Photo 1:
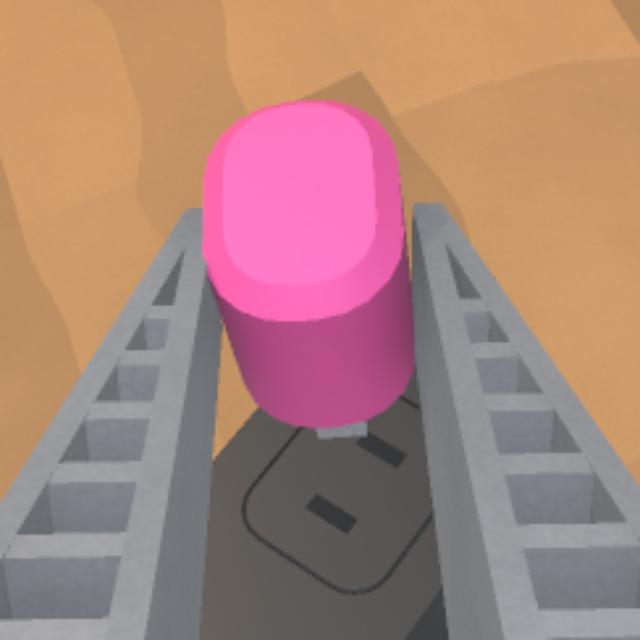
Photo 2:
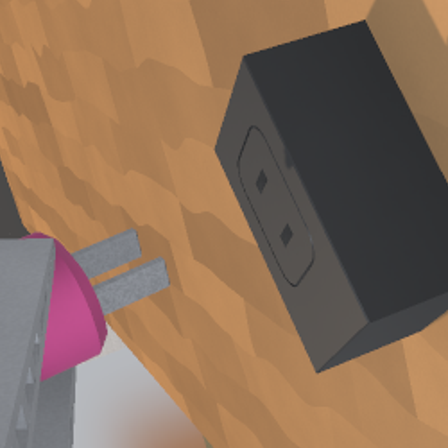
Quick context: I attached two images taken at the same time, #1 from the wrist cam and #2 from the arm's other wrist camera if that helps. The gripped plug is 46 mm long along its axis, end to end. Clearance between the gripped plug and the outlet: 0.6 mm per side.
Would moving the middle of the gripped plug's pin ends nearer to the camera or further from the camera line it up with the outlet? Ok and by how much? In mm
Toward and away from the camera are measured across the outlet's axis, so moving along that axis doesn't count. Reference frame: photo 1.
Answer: further, 1.4 mm
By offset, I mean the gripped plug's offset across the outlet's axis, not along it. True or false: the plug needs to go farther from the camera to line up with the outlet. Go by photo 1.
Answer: True
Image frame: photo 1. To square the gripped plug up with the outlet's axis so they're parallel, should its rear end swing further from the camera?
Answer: yes
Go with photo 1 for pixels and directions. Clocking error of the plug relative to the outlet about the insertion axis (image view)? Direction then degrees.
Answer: CCW 37.9 deg
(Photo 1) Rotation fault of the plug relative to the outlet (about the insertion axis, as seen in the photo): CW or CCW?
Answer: CCW
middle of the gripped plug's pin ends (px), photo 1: (340, 388)
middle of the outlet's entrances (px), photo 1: (356, 480)
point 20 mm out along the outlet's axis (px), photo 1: (346, 409)
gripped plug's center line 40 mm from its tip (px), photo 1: (305, 221)
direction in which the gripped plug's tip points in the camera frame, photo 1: [0.12, 0.55, 0.82]
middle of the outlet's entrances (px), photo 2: (273, 208)
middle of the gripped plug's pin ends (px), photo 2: (152, 255)
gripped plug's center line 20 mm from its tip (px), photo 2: (58, 296)
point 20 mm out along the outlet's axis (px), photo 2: (184, 239)
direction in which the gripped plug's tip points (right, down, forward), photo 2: [0.85, -0.41, 0.34]
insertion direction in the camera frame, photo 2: [0.89, -0.34, 0.29]
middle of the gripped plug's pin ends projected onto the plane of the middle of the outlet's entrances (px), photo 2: (276, 212)
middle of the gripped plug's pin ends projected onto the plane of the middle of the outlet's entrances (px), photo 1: (355, 489)
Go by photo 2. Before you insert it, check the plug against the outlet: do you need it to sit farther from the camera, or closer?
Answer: Farther
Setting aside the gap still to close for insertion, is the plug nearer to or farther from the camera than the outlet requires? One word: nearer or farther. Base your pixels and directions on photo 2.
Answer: nearer
